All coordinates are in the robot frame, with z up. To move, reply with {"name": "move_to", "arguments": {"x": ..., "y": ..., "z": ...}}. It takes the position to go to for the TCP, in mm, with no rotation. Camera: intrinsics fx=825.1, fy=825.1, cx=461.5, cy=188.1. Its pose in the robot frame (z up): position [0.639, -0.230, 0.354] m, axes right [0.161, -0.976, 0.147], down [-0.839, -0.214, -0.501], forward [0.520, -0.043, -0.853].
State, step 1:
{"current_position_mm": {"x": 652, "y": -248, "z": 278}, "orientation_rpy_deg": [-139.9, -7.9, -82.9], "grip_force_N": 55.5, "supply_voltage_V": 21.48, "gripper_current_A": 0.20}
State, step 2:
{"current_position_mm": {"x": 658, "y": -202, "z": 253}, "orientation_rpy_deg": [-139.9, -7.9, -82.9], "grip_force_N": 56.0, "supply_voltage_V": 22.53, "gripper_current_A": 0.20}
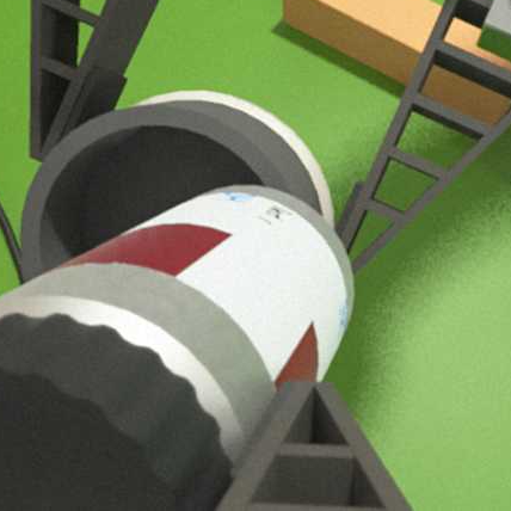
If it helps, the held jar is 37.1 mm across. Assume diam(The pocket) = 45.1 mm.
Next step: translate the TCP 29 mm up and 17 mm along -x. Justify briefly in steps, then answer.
Now at {"x": 658, "y": -202, "z": 253}
Move by {"x": -17, "y": 0, "z": 29}
x: 658 - 17 = 641
y: -202 + 0 = -202
z: 253 + 29 = 282
Final answer: {"name": "move_to", "arguments": {"x": 641, "y": -202, "z": 282}}
